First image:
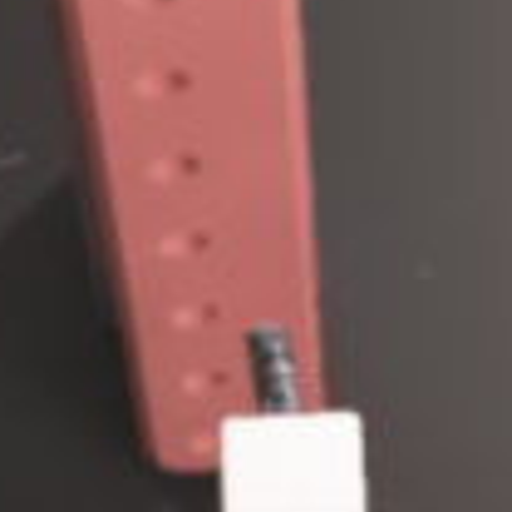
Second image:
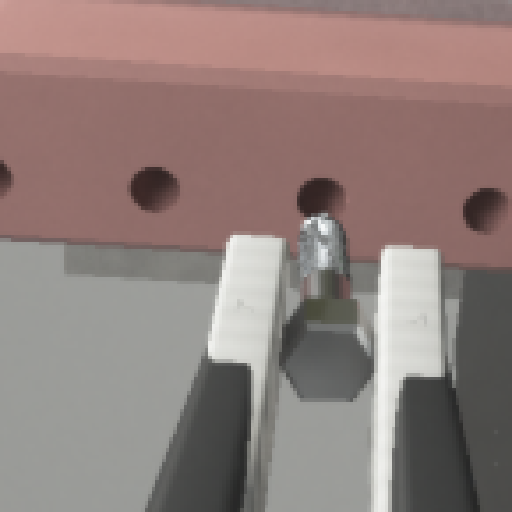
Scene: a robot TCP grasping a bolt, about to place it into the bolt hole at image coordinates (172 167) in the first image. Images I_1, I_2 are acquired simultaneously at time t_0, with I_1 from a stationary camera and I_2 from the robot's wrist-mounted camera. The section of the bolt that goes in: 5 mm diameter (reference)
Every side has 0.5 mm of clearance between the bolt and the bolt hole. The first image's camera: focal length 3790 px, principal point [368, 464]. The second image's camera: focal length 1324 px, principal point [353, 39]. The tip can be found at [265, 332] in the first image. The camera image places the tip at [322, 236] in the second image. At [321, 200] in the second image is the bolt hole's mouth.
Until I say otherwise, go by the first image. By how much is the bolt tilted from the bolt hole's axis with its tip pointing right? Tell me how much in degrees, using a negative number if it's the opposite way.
-0.1

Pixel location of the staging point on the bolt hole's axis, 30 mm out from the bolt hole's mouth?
[213, 409]

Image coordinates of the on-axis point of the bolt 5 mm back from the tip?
[272, 374]

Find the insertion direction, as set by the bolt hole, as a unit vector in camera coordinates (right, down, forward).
[-0.17, -0.91, 0.38]

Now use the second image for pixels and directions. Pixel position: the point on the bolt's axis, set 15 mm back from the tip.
[326, 315]

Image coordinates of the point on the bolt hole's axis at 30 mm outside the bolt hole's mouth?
[315, 341]

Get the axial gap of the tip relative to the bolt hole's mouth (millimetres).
21.8

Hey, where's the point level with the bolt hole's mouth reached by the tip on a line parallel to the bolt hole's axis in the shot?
[326, 146]

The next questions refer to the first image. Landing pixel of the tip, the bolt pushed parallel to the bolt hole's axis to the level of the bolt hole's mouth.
[234, 158]
